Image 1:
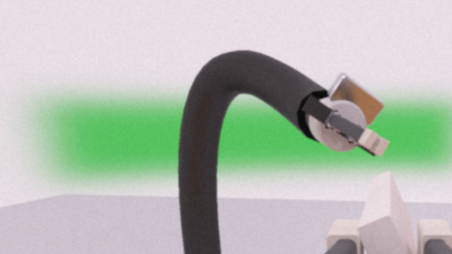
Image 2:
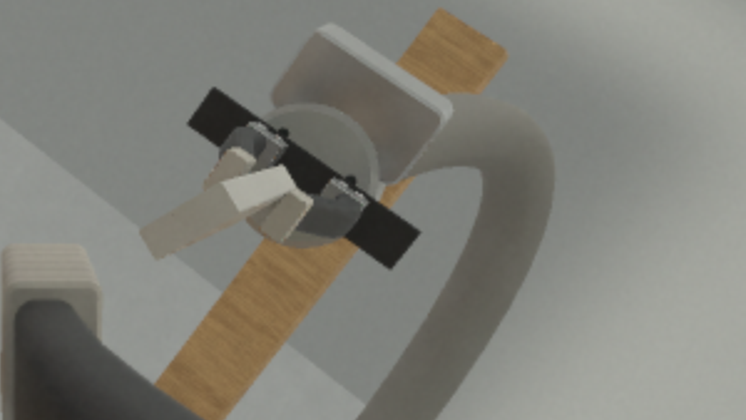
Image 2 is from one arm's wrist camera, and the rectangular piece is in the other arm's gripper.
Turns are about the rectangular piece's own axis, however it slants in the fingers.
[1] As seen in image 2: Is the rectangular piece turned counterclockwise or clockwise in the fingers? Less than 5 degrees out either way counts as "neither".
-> Clockwise
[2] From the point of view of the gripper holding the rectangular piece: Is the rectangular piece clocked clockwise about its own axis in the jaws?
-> No
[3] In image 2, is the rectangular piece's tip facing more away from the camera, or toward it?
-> Toward
